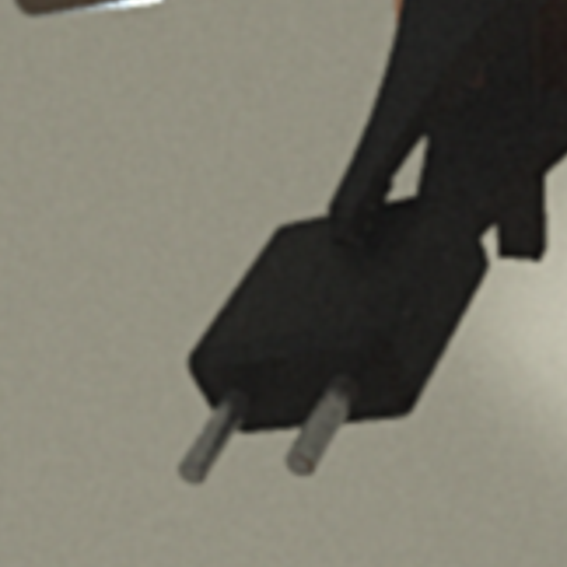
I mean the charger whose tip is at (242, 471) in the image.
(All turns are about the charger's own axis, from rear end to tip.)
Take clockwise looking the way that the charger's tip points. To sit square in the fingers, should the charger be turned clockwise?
no

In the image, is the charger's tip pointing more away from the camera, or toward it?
toward

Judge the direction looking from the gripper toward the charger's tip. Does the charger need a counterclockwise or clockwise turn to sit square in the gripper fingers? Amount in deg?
18 degrees counterclockwise
